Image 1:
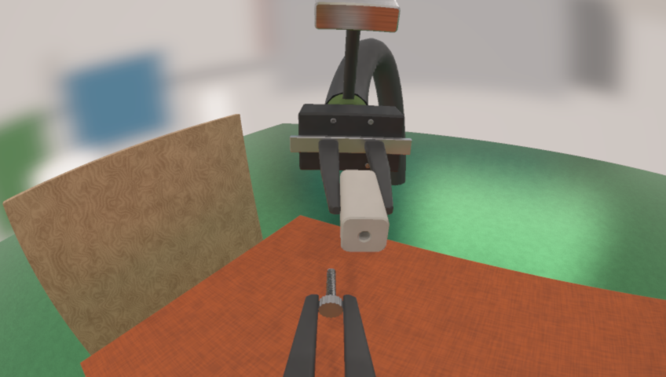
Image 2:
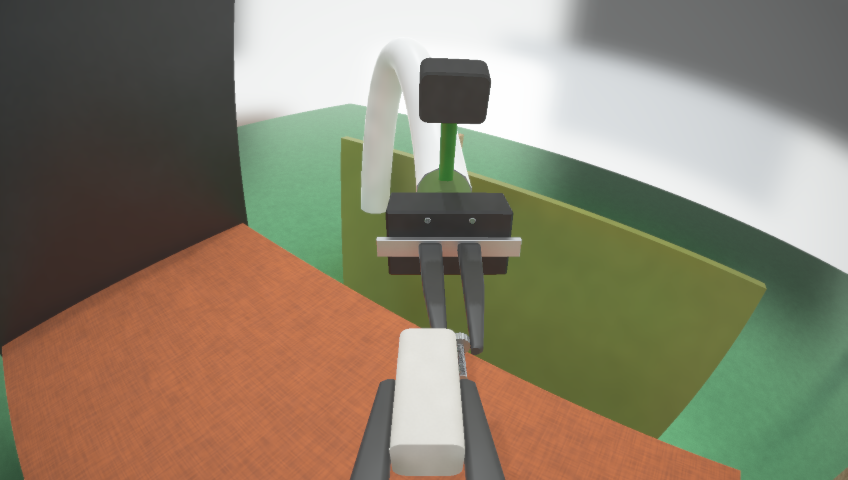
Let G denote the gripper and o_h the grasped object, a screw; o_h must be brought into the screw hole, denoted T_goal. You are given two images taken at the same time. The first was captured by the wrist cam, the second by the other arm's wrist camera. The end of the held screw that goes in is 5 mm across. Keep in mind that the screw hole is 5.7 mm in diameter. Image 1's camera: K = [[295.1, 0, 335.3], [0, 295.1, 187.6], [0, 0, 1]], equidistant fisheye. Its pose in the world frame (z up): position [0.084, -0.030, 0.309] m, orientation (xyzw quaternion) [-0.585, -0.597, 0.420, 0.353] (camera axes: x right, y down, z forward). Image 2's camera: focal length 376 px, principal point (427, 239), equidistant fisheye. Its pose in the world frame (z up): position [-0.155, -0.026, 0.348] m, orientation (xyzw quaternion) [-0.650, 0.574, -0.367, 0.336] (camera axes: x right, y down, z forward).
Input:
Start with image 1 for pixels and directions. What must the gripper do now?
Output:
Move the screw 18.1 mm right and 21.4 mm towards the camera. Then slide it straight in.
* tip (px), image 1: (331, 271)
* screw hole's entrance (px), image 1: (364, 236)
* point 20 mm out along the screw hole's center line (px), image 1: (367, 262)
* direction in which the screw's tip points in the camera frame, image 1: [0.00, -0.46, 0.89]
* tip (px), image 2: (462, 378)
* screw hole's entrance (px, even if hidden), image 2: (428, 347)
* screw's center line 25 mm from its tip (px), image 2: (459, 343)
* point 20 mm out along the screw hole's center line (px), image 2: (428, 318)
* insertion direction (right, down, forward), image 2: [0.00, 0.45, -0.89]
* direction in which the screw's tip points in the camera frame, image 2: [0.00, 0.45, -0.89]
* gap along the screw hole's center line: 1.6 mm
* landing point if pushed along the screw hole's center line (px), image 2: (462, 381)
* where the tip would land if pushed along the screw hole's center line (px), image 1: (331, 269)
